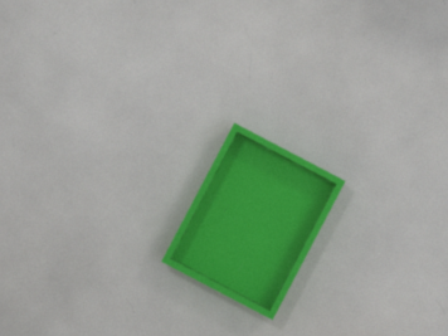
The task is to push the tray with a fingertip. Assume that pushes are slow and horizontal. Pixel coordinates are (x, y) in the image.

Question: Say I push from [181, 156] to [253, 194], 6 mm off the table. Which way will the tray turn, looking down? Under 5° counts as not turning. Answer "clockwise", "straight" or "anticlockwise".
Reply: clockwise
